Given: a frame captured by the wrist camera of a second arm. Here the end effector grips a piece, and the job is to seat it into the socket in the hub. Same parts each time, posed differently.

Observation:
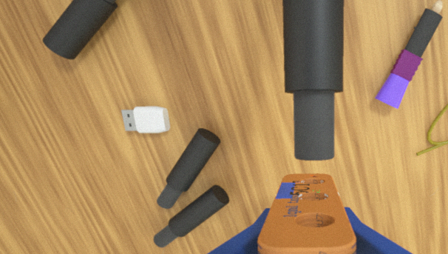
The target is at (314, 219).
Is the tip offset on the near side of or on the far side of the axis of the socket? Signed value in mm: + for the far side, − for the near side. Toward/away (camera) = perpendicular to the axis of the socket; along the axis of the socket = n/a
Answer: 0.0
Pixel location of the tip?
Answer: (314, 157)

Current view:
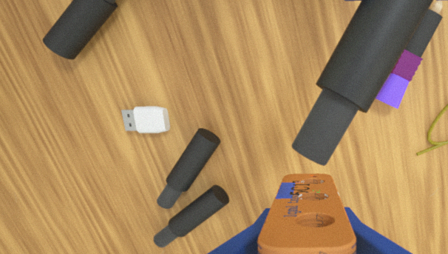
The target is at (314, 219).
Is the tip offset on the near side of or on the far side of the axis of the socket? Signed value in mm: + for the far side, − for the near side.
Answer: -0.1
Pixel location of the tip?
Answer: (308, 155)

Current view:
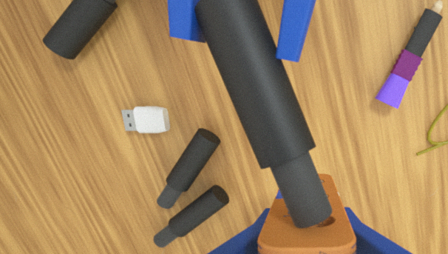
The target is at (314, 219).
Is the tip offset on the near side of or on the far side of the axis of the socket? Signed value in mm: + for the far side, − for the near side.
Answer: -5.1
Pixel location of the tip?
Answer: (313, 218)

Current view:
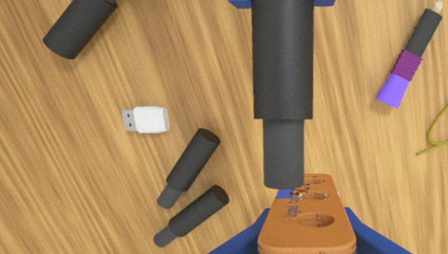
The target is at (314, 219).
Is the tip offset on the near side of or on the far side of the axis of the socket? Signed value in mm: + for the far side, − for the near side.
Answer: -1.7
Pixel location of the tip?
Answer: (283, 184)

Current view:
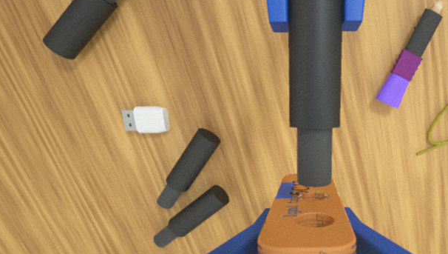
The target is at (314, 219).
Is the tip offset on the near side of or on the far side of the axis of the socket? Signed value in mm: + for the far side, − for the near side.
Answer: 11.7
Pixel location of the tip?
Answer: (314, 182)

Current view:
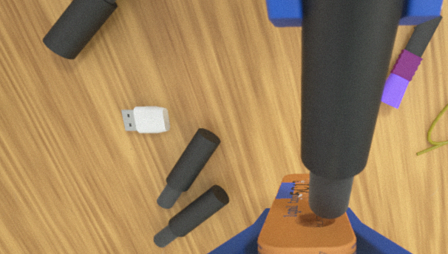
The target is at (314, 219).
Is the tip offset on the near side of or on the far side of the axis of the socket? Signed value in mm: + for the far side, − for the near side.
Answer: -1.9
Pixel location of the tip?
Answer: (328, 203)

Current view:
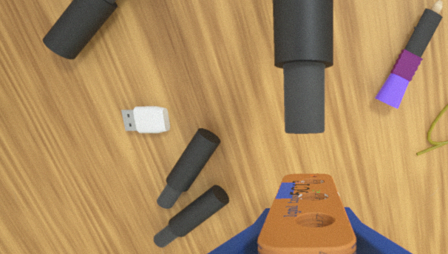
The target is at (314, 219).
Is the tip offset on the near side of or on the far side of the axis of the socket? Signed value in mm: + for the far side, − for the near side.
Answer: 0.6
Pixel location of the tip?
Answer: (304, 132)

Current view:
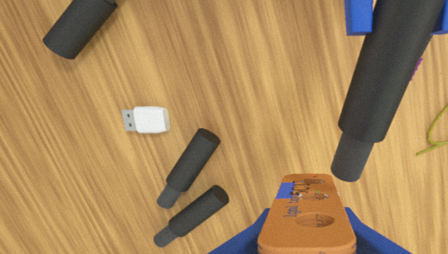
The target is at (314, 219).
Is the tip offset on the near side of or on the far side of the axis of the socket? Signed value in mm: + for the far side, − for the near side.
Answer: 23.8
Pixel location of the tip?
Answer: (345, 172)
